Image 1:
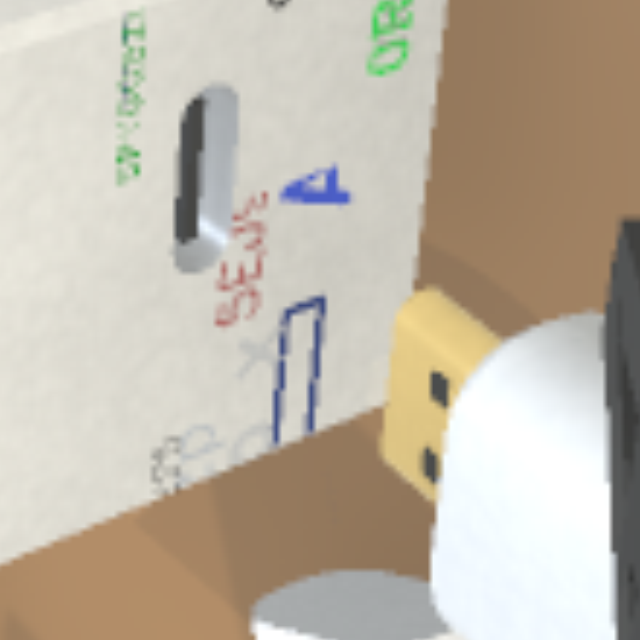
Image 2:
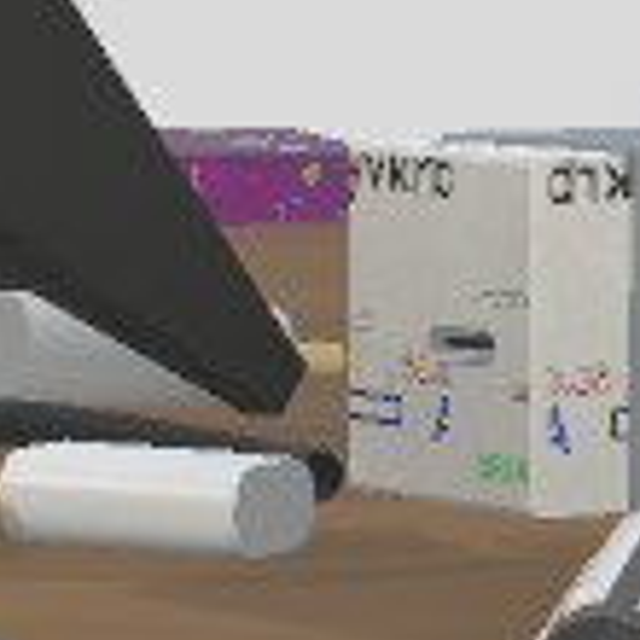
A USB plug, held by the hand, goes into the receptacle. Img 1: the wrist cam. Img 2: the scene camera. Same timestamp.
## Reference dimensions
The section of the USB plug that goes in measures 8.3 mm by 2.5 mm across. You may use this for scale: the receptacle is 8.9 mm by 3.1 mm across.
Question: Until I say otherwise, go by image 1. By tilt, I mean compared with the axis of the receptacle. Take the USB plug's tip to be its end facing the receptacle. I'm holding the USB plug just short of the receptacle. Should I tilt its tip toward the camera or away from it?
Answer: Toward the camera.
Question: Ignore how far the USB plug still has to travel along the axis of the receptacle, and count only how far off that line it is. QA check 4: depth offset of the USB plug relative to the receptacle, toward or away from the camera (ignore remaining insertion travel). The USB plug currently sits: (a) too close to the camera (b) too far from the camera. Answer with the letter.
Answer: b
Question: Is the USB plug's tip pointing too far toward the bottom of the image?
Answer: No
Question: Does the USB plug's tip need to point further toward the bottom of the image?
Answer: Yes
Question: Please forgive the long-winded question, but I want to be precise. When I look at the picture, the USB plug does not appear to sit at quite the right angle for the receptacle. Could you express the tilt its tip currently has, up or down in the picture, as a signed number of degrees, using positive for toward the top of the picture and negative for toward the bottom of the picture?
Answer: +4°
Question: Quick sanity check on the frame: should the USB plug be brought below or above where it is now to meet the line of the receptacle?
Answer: Above
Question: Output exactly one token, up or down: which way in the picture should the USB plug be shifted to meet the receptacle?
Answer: up
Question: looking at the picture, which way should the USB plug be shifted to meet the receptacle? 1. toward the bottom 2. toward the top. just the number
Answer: 2
